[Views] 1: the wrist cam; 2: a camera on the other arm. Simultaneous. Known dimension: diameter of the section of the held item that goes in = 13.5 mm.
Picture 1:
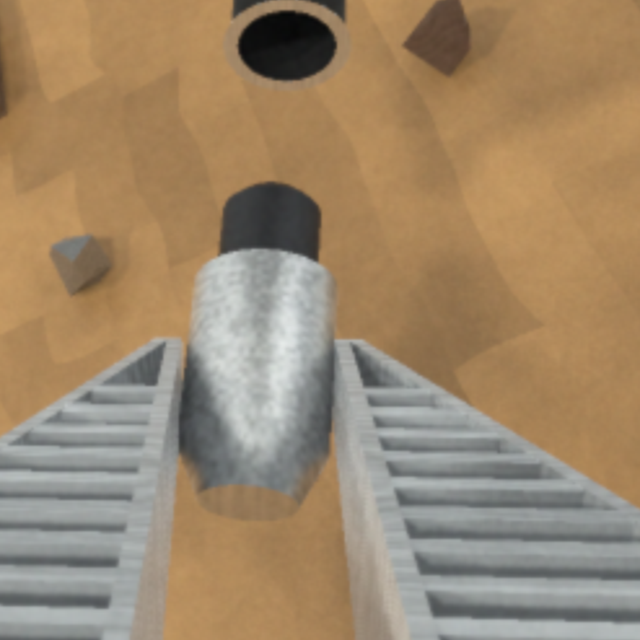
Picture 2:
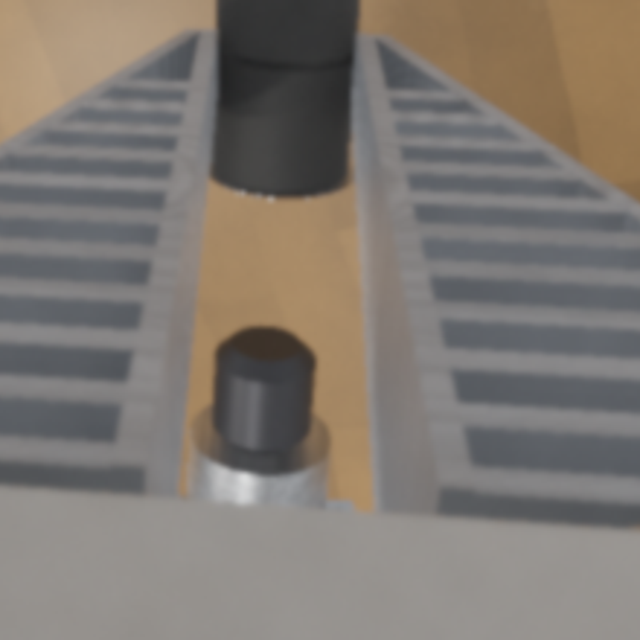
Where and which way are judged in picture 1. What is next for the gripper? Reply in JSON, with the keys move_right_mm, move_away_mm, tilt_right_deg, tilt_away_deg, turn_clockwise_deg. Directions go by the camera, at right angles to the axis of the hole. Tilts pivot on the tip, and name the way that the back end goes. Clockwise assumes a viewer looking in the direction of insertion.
{"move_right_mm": 0.6, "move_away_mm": -2.5, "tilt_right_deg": 1, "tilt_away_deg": 0, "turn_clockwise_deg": 0}
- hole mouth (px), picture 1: [286, 47]
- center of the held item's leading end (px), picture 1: [272, 202]
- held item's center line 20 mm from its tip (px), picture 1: [262, 328]
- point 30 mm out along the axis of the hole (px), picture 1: [276, 218]
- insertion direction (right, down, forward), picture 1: [0.10, -0.91, 0.41]
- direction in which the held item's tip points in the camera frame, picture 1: [0.12, -0.91, 0.41]
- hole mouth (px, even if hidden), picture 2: [279, 168]
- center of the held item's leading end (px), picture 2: [266, 342]
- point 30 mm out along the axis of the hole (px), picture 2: [269, 382]
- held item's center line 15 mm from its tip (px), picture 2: [260, 440]
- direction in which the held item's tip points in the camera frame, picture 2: [0.02, -0.94, -0.35]
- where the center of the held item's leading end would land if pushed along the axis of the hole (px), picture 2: [275, 161]
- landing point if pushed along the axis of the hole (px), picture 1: [281, 59]
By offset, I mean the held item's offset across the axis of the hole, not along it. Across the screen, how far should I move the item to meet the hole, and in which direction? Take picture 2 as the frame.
0.6 mm to the right
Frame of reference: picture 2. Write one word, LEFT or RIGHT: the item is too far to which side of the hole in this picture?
LEFT
